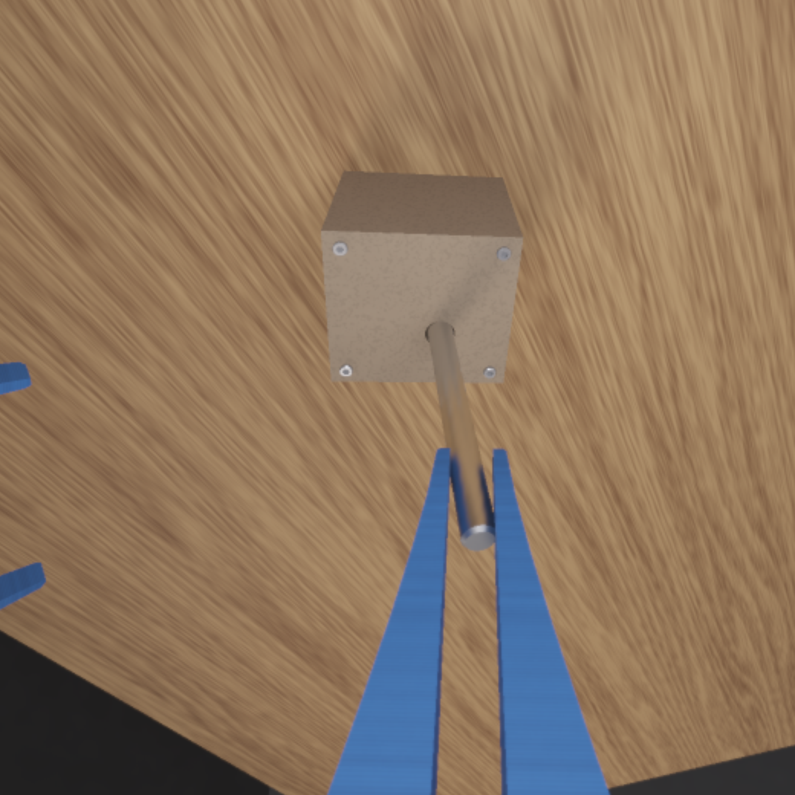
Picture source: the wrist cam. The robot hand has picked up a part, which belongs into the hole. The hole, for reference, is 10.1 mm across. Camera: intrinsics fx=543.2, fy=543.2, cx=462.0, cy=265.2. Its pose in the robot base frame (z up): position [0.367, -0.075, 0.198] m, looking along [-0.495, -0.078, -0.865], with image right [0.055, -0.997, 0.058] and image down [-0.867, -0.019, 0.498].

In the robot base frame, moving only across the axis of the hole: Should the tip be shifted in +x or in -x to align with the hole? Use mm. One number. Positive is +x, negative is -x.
-2.7
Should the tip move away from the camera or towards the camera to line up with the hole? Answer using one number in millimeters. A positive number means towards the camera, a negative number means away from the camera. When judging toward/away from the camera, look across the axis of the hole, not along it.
-2.7
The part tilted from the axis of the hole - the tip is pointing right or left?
Left
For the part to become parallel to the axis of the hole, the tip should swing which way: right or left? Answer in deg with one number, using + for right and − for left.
5.2
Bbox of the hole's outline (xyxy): [425, 321, 454, 345]
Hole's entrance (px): (439, 333)
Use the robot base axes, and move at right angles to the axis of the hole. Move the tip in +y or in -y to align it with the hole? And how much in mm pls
-y, 0.1 mm
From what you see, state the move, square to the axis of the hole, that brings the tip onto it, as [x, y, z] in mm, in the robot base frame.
[-2.7, -0.1, 0.0]
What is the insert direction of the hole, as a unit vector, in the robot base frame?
[0.00, 0.00, -1.00]
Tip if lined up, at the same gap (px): (440, 336)
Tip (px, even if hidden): (440, 330)
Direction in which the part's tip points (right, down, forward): [-0.15, -0.49, 0.86]
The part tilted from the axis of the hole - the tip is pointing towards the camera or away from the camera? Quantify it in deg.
Away, 0.2°
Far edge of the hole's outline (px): (440, 345)
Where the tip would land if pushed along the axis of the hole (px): (439, 327)
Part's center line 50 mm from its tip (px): (462, 447)
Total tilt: 5.2°
